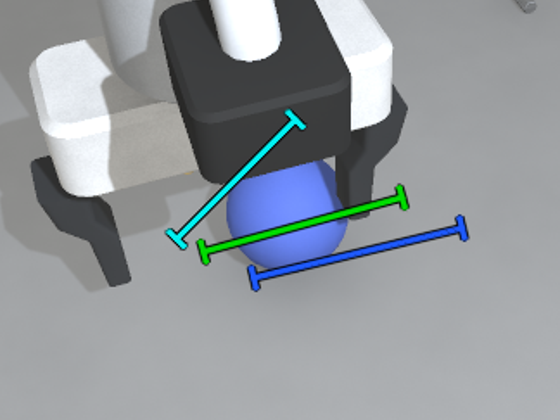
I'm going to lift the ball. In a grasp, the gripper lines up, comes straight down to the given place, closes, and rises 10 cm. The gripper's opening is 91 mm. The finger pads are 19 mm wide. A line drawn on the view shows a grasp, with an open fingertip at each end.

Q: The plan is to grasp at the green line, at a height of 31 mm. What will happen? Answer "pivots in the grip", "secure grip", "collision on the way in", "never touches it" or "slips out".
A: secure grip
